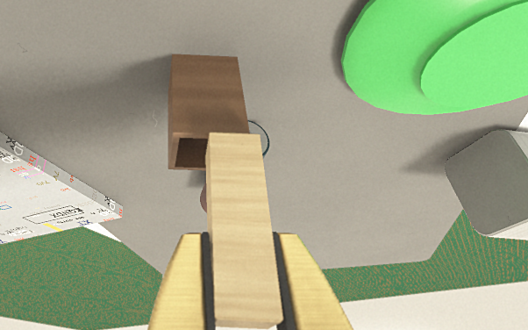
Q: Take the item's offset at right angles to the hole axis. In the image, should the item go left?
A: Yes
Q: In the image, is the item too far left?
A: No
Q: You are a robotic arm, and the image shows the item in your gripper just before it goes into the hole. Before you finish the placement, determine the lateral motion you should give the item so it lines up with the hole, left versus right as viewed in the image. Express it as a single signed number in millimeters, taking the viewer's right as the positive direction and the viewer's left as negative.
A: -8.7 mm
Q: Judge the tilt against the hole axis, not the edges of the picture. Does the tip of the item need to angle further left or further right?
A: Further left
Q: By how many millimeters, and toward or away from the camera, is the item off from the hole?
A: 6.6 mm toward the camera.
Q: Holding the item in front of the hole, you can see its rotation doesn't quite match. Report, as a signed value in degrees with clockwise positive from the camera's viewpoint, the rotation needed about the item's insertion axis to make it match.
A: +3.7 degrees
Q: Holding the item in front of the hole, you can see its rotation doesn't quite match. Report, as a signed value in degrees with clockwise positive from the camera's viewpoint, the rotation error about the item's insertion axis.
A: -3.7 degrees
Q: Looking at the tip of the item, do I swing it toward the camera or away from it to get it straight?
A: Away
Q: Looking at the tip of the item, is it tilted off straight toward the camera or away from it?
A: Toward
